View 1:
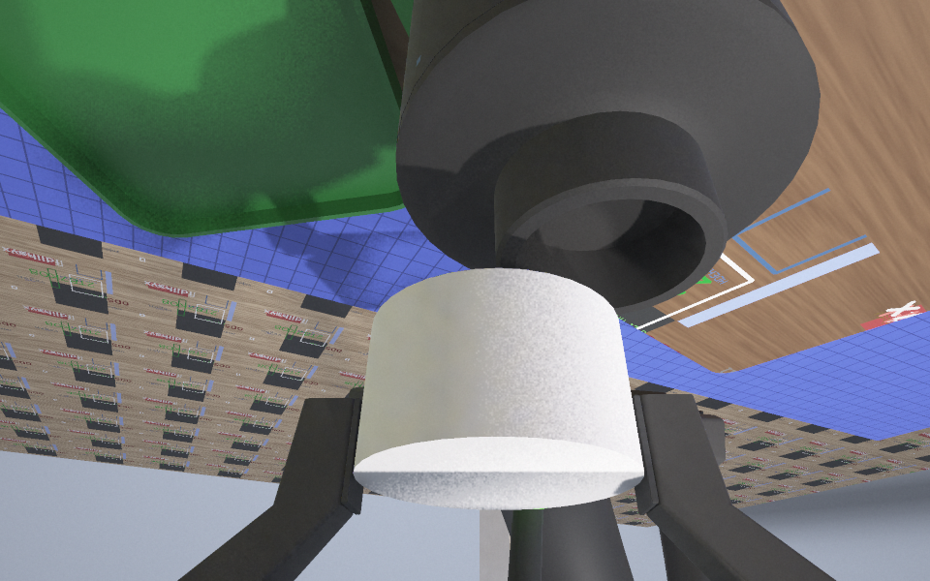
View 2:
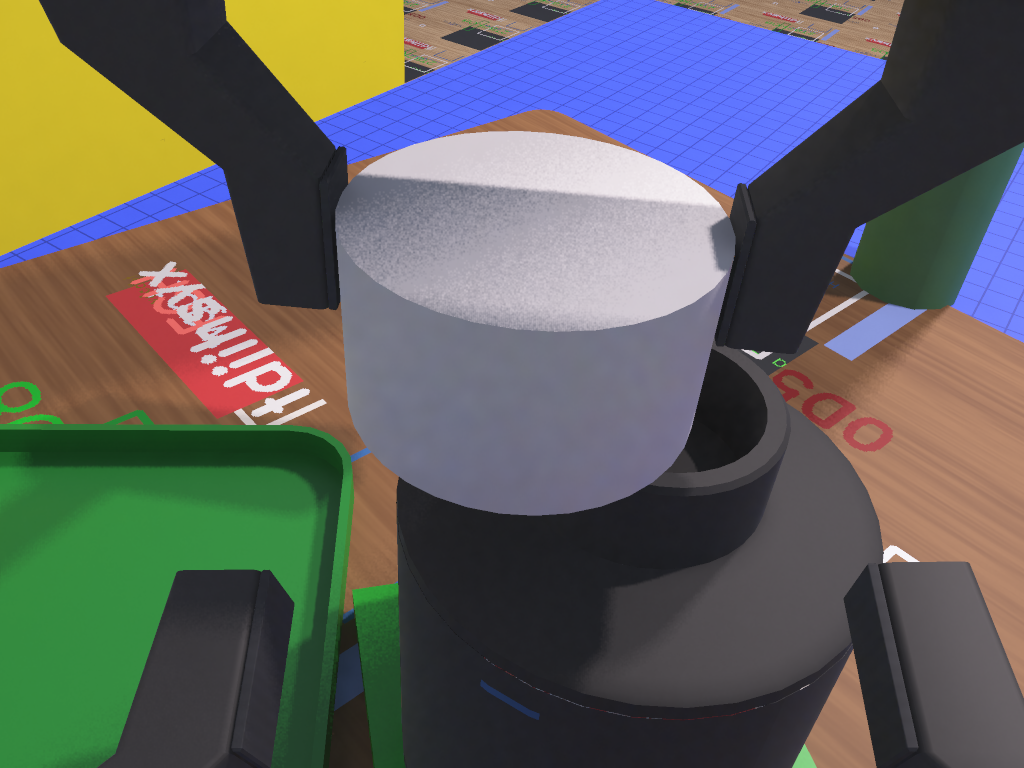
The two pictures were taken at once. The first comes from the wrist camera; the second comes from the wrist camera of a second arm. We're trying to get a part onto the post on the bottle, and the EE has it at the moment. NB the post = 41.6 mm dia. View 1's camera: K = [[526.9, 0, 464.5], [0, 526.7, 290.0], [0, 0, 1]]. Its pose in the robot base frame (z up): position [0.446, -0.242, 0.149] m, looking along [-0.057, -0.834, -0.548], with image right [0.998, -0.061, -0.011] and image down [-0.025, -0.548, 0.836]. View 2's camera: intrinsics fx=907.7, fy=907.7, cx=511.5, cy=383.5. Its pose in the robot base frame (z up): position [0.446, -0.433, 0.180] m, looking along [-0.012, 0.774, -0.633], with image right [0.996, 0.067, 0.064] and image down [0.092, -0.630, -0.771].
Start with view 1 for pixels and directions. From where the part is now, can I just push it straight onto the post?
Not yet. Shift the part 23 mm to the right and 10 mm nearer to the camera. Then guide it straight on.
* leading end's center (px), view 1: [494, 337]
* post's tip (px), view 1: [607, 262]
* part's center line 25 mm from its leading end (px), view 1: [496, 466]
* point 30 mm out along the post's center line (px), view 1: [634, 419]
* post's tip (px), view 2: [657, 395]
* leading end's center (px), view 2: [521, 389]
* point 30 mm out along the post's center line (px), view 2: [694, 226]
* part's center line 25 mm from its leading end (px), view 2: [534, 233]
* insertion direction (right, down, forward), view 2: [-0.06, 0.77, 0.63]
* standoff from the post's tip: 9 mm
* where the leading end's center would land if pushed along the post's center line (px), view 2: [516, 435]
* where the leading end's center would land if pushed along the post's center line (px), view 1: [493, 300]
